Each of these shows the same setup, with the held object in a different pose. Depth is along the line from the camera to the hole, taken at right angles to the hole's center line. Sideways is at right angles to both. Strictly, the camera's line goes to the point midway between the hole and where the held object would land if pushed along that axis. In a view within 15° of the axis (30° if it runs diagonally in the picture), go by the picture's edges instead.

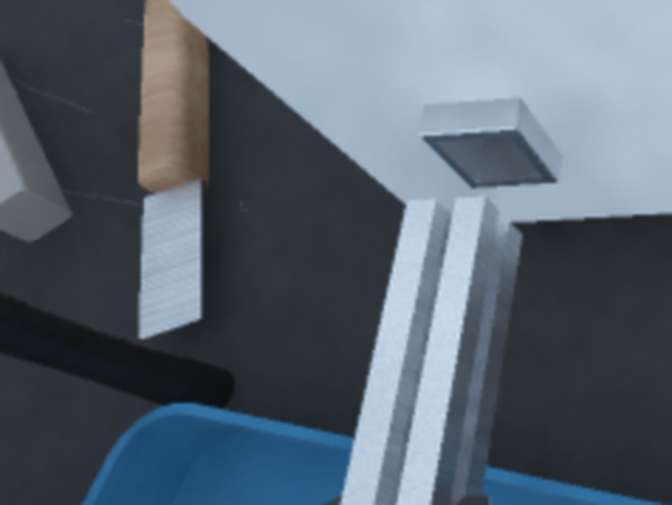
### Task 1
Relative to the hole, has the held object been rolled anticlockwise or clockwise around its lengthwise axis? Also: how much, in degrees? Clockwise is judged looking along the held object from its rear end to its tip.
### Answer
0.4° clockwise

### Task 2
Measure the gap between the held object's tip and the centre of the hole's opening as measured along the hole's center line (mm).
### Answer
15.8

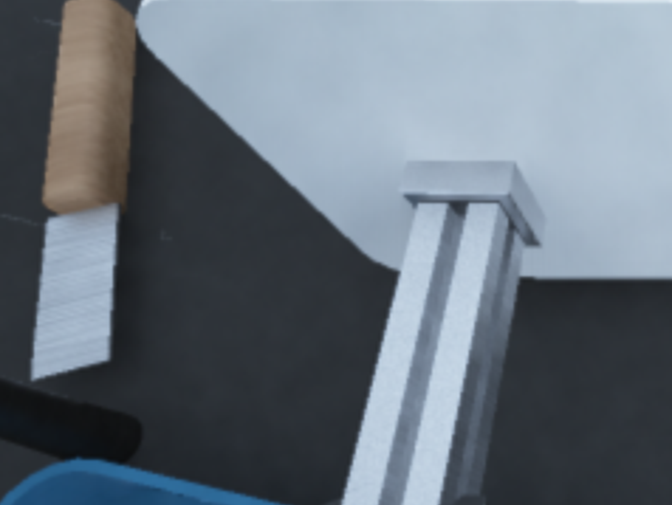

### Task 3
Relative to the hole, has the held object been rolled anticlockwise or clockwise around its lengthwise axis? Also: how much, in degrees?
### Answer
0.0°

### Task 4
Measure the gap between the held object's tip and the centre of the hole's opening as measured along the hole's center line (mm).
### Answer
0.6

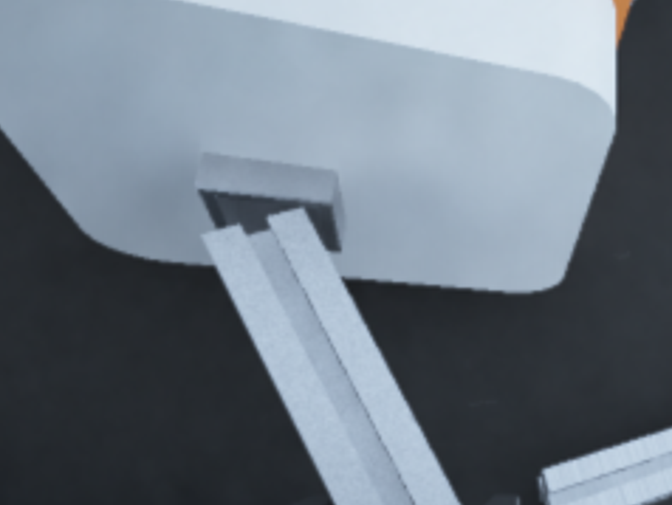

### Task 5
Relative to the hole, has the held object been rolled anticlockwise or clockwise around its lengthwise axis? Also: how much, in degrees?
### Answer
0.1° clockwise

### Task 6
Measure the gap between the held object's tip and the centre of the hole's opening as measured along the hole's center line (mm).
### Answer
7.4

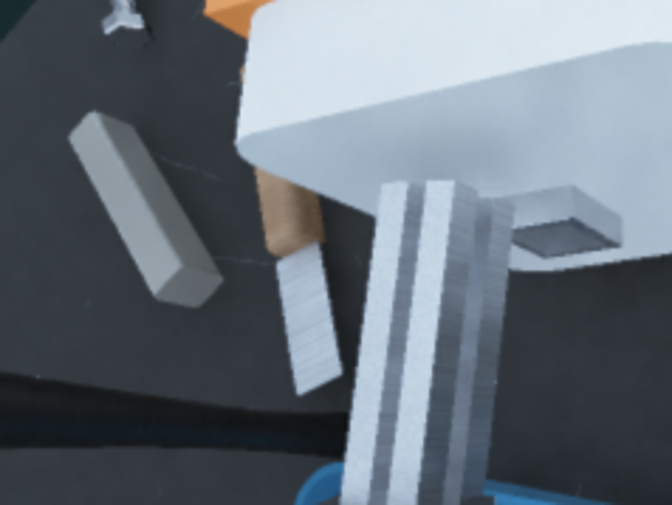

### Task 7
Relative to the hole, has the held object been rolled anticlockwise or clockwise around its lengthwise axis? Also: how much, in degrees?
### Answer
0.9° anticlockwise

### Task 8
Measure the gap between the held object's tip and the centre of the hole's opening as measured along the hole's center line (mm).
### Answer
1.7

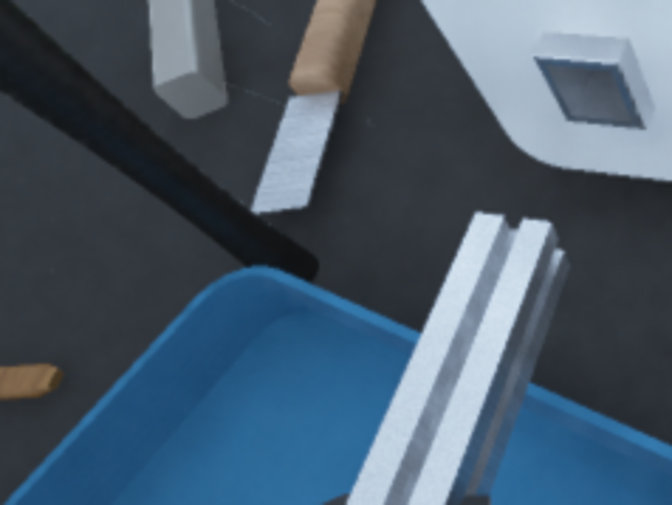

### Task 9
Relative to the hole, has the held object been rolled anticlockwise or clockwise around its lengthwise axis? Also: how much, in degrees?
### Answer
7.3° clockwise

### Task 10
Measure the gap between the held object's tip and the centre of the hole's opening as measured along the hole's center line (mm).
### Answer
37.6

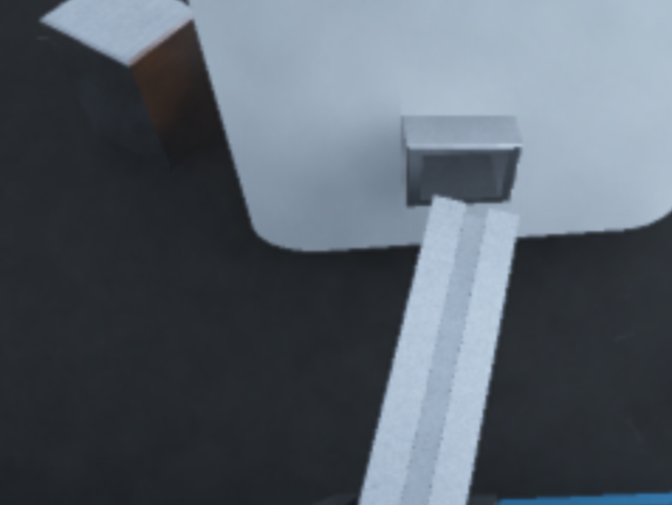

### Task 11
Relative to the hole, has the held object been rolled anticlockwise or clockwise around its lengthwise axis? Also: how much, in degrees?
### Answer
0.8° clockwise

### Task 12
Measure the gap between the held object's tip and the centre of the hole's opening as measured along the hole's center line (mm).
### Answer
9.8

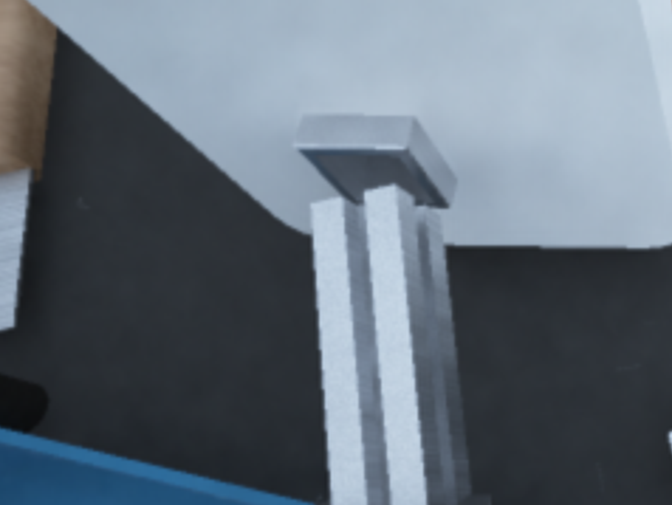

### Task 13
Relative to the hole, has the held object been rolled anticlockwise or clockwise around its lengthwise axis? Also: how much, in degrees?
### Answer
5.6° anticlockwise

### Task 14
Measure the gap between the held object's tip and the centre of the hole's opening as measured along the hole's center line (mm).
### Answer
8.5
